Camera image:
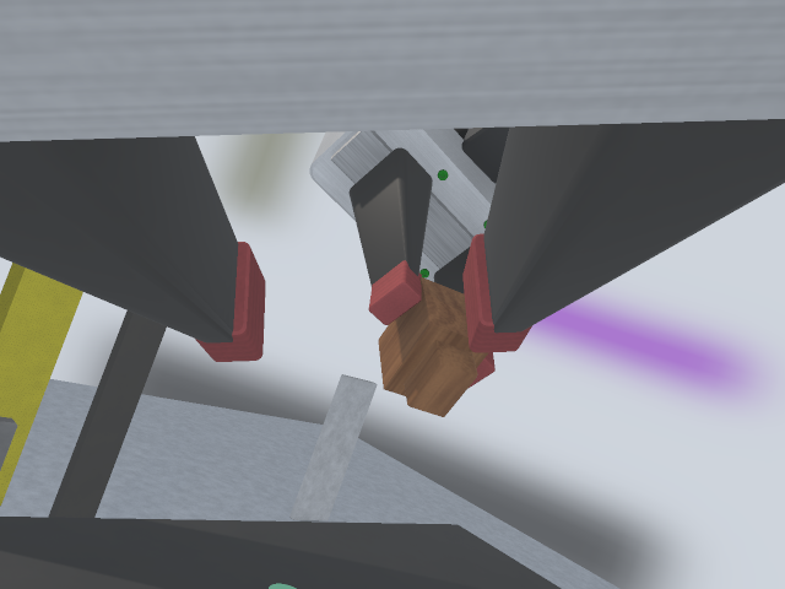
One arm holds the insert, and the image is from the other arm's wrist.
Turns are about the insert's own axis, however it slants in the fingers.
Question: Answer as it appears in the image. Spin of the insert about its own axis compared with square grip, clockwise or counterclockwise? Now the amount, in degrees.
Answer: counterclockwise, 18.9 deg

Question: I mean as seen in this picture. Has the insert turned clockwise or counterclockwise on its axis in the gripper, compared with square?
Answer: counterclockwise

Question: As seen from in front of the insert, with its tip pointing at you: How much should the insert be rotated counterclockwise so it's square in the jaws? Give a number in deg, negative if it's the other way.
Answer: -18.9
